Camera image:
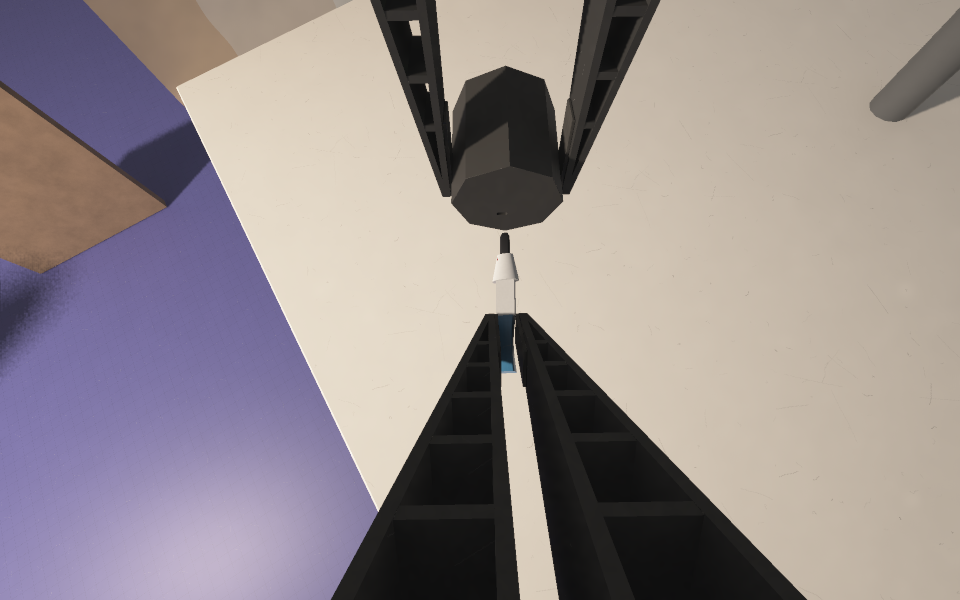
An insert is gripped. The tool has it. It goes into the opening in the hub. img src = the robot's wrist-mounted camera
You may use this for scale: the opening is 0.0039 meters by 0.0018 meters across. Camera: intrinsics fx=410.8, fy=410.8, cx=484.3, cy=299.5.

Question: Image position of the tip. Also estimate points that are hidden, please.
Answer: (504, 233)

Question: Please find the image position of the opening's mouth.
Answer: (501, 213)

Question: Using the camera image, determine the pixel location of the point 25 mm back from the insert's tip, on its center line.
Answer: (505, 298)

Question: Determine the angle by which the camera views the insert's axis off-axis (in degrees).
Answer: 63

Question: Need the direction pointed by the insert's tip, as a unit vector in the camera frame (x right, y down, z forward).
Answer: [0.00, -0.95, 0.31]

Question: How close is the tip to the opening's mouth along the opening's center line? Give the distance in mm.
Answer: 5.1 mm

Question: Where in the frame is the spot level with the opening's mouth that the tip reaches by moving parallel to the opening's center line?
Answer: (504, 221)

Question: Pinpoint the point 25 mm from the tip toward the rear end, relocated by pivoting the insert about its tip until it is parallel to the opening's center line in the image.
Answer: (507, 297)

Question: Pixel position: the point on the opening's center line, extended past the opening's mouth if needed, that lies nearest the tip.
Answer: (502, 226)

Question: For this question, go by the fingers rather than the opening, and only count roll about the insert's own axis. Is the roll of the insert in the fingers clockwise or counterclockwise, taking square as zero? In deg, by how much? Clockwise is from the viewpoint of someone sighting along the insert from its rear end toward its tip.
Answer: Unclear from this view: probably between 11° clockwise and 32° counterclockwise. I'd look again from closer, or from another side.

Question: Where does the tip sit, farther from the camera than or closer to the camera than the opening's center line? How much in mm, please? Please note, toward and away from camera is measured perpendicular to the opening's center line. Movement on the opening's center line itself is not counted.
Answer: 5.0 mm farther

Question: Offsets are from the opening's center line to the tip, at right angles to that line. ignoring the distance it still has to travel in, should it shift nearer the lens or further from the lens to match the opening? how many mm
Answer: nearer the lens, 5.0 mm

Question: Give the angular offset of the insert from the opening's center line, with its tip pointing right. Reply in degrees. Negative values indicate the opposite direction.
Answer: 1

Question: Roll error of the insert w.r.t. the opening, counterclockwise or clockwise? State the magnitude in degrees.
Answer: Can't tell exactly from this view: probably between 18° clockwise and 25° counterclockwise. I'd look again from closer, or from another side.
